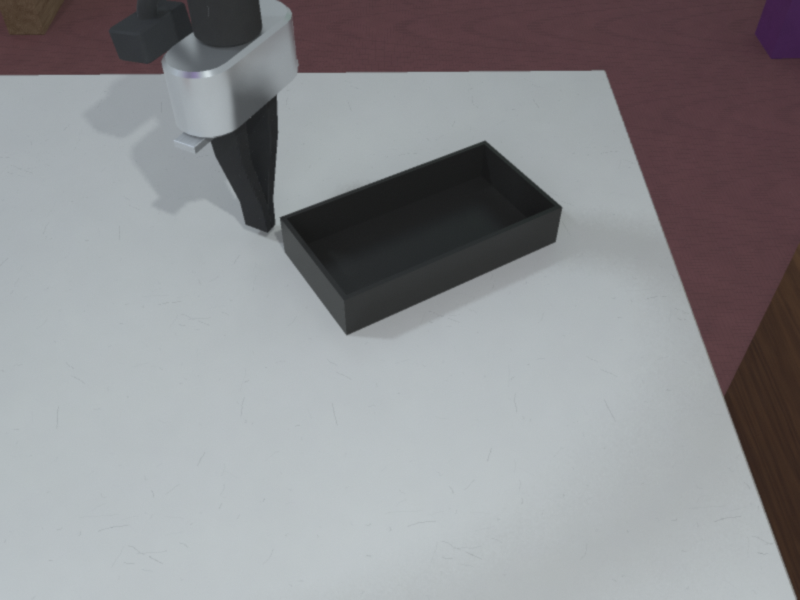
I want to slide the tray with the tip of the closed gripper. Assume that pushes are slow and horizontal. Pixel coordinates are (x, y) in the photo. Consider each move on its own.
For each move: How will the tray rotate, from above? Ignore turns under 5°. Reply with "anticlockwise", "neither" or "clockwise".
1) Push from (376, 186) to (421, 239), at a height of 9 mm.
neither
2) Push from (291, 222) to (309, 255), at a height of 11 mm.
anticlockwise
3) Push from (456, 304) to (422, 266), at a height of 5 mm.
clockwise
